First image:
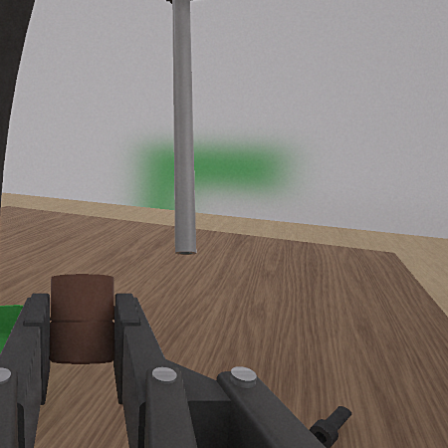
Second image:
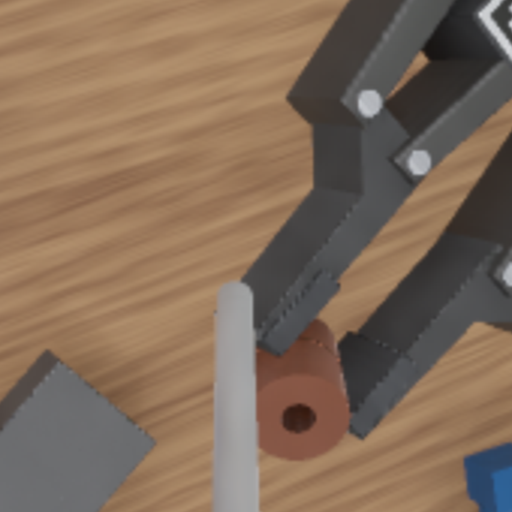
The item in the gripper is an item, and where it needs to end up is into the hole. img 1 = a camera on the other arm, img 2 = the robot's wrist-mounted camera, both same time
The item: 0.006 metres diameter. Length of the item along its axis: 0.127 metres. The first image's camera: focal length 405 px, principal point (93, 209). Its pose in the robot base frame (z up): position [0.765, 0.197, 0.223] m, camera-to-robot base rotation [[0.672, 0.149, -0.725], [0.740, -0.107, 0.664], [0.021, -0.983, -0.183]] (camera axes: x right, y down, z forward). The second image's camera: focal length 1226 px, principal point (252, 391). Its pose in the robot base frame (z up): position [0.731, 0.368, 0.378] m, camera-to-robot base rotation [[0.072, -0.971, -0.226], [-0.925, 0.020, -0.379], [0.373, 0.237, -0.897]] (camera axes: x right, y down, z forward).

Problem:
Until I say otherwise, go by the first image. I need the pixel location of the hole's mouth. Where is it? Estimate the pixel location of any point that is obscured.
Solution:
(82, 277)
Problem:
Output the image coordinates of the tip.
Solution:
(185, 253)
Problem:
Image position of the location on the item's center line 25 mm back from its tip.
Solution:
(184, 171)
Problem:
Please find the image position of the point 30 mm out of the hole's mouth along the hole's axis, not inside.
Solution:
(82, 184)
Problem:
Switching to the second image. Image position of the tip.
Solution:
(234, 297)
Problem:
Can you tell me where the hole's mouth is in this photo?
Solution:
(298, 418)
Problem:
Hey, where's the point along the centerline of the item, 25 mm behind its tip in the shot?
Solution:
(234, 374)
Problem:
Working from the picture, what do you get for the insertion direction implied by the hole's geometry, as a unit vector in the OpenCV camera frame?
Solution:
[-0.05, -0.55, 0.83]
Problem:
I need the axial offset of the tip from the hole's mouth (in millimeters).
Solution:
6
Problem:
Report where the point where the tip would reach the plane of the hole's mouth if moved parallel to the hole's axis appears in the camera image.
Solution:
(233, 280)
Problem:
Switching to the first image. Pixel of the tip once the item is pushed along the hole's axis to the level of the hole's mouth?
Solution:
(187, 273)
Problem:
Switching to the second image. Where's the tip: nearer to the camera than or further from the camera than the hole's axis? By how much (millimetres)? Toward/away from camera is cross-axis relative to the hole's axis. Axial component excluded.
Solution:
30 mm nearer
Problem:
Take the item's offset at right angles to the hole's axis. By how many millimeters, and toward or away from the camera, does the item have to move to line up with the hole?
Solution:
30 mm away from the camera.
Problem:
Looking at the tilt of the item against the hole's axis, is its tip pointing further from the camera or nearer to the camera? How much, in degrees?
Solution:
2° further
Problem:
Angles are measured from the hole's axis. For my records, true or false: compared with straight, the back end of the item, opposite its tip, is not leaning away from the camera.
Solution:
True
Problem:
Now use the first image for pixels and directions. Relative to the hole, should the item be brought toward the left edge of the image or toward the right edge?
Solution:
It should be brought toward the left edge.
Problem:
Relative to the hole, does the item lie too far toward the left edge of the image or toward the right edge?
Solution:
It lies too far toward the right edge.
